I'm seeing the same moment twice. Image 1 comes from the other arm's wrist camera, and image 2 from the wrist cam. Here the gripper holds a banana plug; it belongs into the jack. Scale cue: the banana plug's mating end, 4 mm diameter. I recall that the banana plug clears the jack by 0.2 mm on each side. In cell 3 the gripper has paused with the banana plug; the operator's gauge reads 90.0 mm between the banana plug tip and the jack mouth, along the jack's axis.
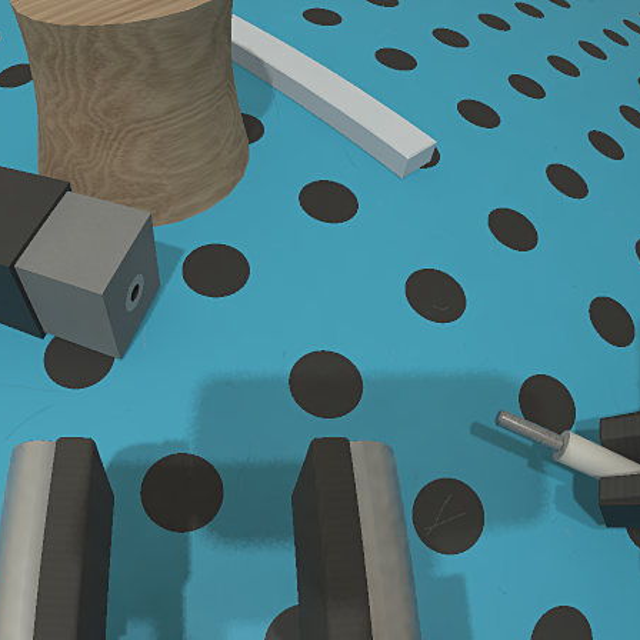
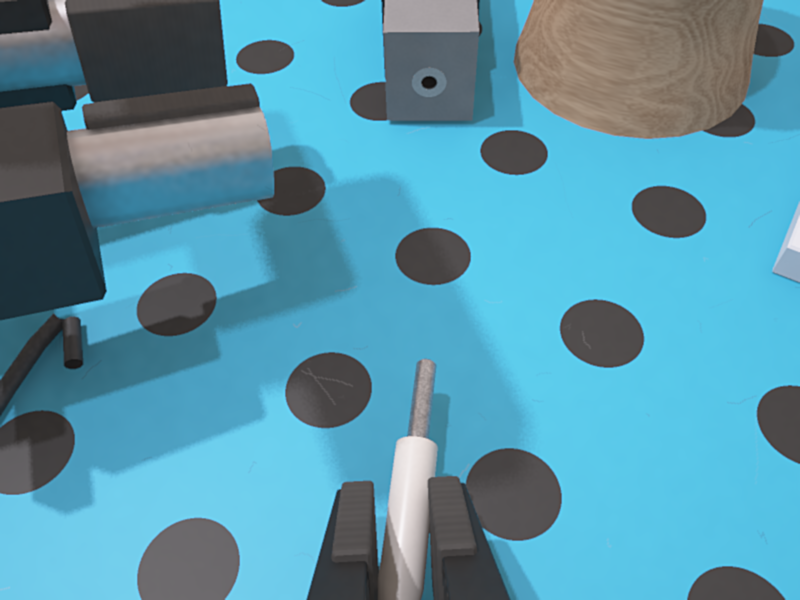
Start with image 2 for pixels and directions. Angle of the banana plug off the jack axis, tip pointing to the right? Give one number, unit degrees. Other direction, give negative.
6
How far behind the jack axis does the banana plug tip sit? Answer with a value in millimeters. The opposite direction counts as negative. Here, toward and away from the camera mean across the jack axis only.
-0.1
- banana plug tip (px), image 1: [497, 416]
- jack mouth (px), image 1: [134, 292]
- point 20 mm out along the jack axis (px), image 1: [212, 318]
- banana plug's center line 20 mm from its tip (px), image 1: [568, 448]
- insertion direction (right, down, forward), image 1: [-0.93, -0.31, 0.20]
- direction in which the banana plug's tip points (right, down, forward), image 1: [-0.89, -0.39, 0.25]
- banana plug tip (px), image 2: [426, 362]
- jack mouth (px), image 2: [429, 82]
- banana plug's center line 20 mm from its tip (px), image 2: [415, 456]
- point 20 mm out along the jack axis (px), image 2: [429, 130]
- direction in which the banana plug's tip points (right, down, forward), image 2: [0.12, -0.79, 0.60]
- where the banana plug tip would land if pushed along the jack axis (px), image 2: [426, 82]
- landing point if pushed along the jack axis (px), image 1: [133, 294]
